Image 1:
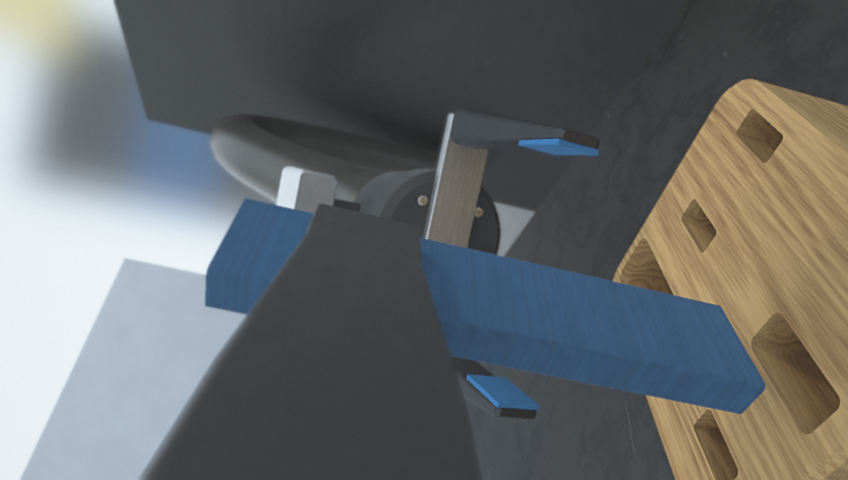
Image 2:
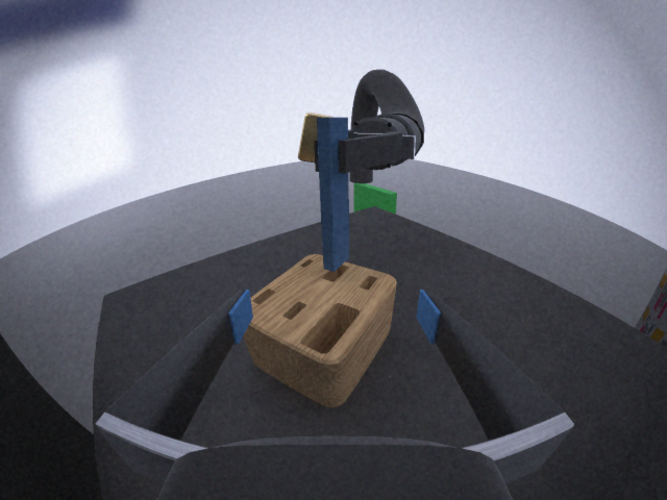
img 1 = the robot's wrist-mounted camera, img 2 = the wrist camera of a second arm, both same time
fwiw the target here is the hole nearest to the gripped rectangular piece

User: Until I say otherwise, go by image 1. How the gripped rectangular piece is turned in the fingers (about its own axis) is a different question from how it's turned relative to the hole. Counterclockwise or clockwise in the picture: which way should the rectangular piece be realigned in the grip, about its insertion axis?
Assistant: counterclockwise

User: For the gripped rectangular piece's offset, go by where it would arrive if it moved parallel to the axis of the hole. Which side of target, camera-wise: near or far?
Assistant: Far.
